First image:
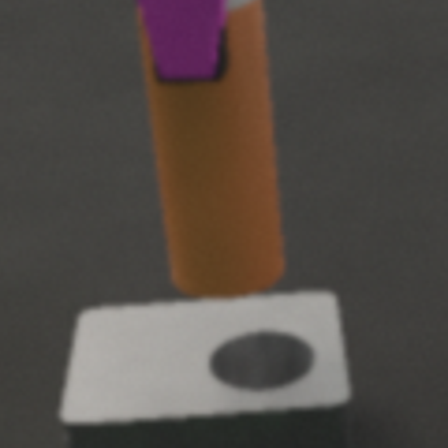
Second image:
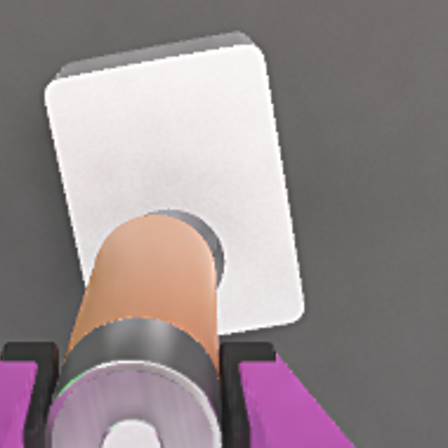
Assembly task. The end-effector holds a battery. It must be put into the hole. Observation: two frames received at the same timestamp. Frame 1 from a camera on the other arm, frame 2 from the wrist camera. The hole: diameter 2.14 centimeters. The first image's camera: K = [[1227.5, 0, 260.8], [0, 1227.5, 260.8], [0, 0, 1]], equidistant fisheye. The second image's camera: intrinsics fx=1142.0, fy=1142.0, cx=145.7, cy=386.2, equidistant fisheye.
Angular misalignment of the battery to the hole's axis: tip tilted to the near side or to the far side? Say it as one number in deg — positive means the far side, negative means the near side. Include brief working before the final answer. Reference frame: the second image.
If it were straight, the battery would be seen about 17° from end-on
It's seen about 17° from end-on
Its rear end leans 17 - 17 = 0°
Answer: 0
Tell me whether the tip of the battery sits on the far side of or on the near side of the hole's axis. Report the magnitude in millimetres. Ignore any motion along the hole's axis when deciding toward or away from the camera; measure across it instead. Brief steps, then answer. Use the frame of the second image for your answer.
The second image: tip at (154, 272), hole at (169, 263)
The first image: tip at (227, 271), hole at (262, 359)
Let g be the gap along the axis, d the offset away from the second image's camera, and s the offset to the right in the second image
s ≈ -2.6 mm
In the second image it looks 1.7 mm out along the axis: 0.28 g + 0.96 d + 0.02 s = 1.7
In the first image it looks 17.1 mm out along the axis: 0.83 g - 0.12 d + 0.54 s = 17.1
Solving: g = 21.6 mm, d = -4.5 mm
Answer: near side, 4.5 mm
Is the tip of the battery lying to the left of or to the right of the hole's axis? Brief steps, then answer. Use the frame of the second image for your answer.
Tip at (154, 272), hole at (169, 263)
Gap along the axis ≈ 21.6 mm
Pushed straight in, it lands at (155, 240)
Its miss has a component of 13.6 px left
Scale that way ≈ 5.22 px/mm
Offset = 13.6 / 5.22 = 2.6 mm
Answer: left
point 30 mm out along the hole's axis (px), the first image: (250, 226)
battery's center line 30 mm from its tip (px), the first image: (212, 127)
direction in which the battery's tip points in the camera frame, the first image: [0.08, 0.86, 0.51]
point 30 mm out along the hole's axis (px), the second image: (169, 313)
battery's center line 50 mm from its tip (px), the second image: (140, 381)
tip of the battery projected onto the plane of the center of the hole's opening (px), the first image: (237, 366)
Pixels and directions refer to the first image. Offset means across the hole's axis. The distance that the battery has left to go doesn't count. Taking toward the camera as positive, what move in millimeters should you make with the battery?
-1.5 mm
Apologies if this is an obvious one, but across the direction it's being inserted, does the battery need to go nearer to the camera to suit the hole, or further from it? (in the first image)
further
